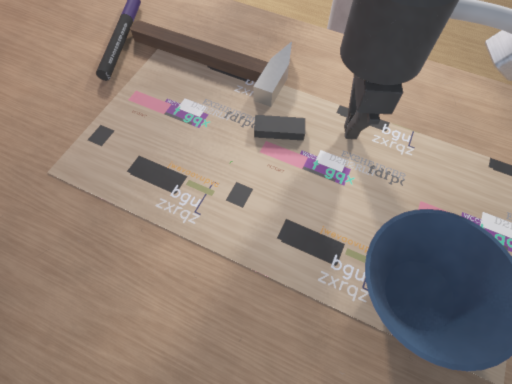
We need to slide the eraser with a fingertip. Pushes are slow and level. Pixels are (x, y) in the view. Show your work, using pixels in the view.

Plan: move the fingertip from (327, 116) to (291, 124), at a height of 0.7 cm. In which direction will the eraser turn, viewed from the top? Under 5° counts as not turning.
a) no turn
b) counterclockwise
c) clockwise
Center of mass: (279, 127)
The line of the push goes through the center of mass.
That leaves almost no lever to turn it.
Answer: a
